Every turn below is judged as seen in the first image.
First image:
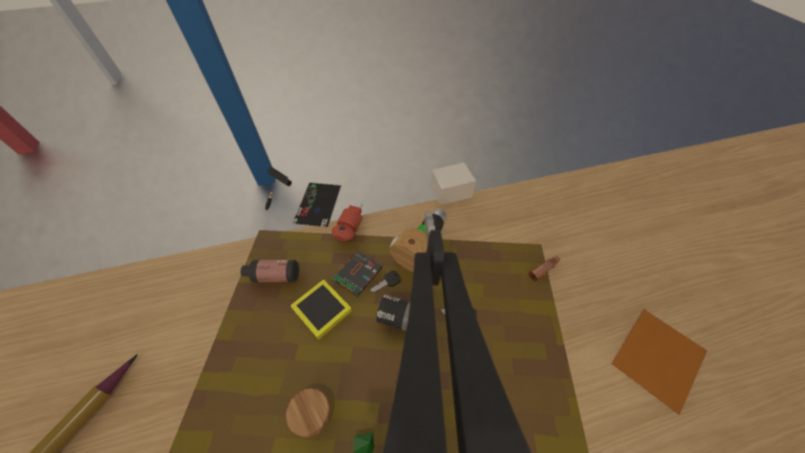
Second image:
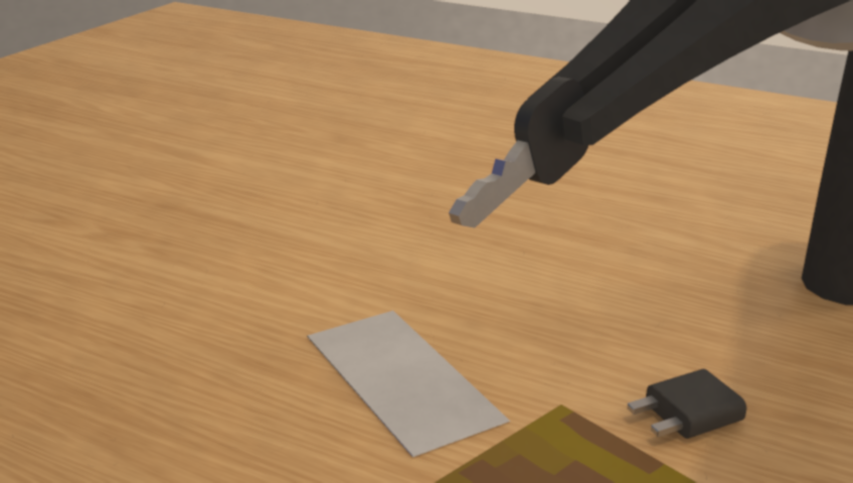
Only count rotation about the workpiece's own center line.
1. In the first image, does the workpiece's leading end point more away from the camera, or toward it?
away

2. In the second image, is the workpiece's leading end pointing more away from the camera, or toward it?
toward

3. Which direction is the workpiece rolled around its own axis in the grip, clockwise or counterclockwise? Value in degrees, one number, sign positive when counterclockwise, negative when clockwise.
-5
